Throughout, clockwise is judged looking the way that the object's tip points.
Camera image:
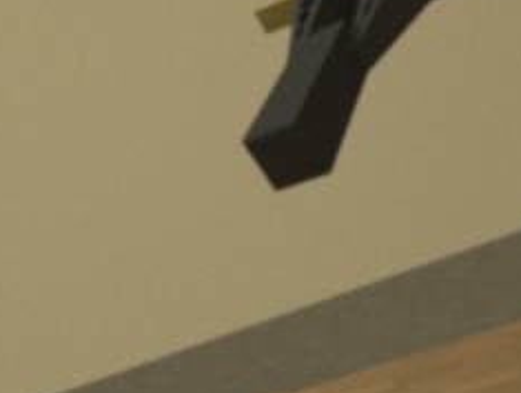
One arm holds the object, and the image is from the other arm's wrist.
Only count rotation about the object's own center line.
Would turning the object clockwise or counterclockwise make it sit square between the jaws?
counterclockwise
